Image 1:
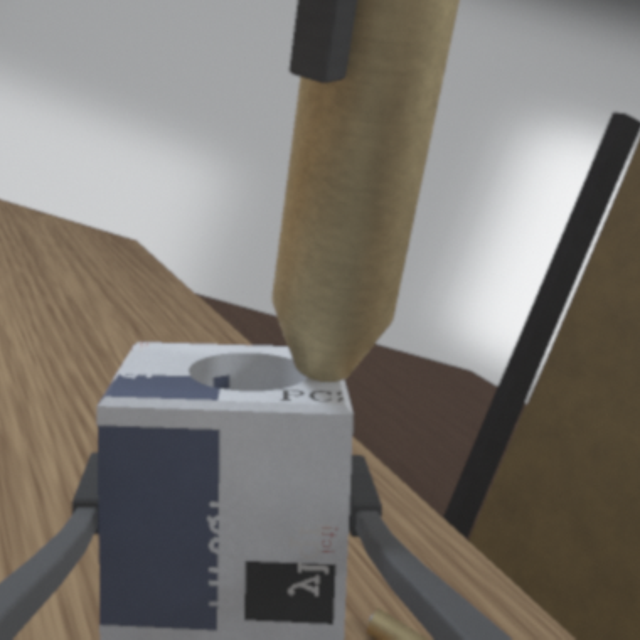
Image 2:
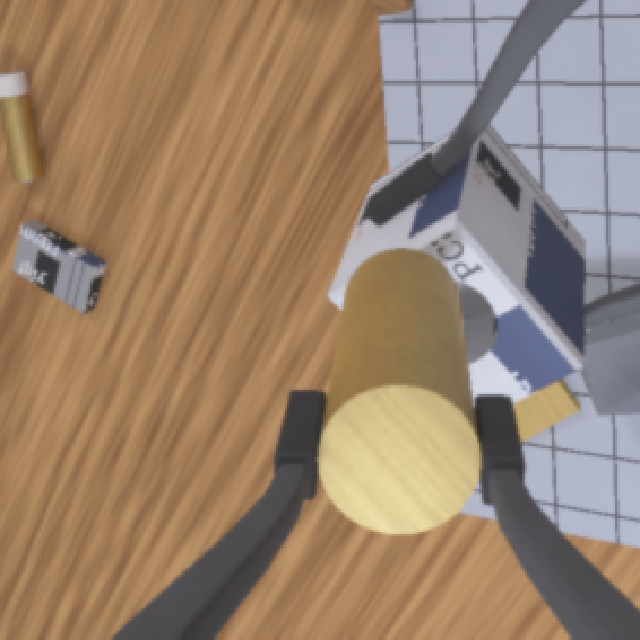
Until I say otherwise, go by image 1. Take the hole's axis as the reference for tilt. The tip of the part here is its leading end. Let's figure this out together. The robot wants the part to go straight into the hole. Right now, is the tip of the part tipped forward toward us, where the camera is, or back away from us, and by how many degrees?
Back away from us, 16 degrees.
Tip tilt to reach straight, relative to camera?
16° toward the camera.
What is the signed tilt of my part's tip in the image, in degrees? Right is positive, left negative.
-6°
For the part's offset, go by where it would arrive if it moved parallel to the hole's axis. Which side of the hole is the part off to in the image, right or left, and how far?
Right, 14.1 mm
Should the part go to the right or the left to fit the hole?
It should go to the left.
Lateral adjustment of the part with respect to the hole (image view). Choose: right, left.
Left
